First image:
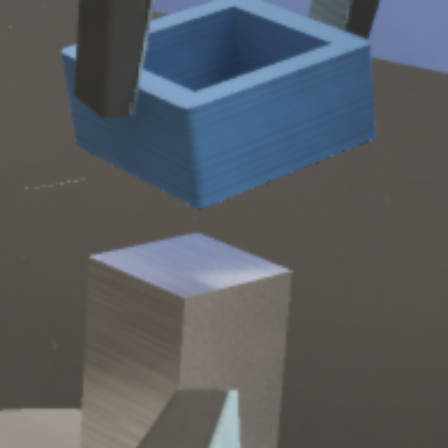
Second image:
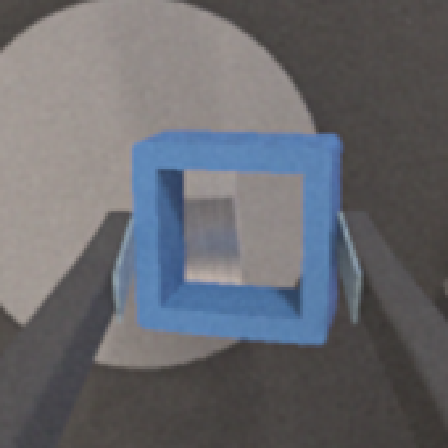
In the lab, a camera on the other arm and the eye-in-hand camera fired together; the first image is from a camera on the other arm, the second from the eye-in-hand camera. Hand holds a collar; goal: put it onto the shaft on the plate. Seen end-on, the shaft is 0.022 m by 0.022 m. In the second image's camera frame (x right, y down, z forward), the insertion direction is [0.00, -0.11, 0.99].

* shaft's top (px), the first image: (191, 263)
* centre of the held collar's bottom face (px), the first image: (226, 141)
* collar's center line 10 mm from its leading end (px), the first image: (219, 84)
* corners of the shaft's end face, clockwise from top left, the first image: (89, 256), (197, 232), (291, 270), (184, 298)
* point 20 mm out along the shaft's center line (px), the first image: (199, 139)
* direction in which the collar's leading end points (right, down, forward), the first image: [0.04, 0.89, 0.45]
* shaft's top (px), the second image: (188, 251)
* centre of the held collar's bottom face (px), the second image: (248, 221)
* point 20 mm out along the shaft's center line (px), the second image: (182, 278)
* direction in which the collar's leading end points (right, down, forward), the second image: [0.23, -0.13, 0.96]
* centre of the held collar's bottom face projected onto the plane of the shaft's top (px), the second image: (247, 205)
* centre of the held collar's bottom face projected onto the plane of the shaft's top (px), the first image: (219, 233)

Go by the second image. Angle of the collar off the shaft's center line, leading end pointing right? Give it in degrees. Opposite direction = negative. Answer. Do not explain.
13

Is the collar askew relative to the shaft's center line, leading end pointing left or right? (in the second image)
right

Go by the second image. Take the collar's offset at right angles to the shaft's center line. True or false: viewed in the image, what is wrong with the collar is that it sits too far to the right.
True

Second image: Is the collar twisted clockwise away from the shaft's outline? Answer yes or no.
Yes

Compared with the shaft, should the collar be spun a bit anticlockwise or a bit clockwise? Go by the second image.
anticlockwise

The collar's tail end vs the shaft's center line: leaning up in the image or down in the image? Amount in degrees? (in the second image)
2 degrees down

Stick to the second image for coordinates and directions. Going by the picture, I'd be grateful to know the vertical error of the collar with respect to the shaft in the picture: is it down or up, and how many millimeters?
Up, 10 mm
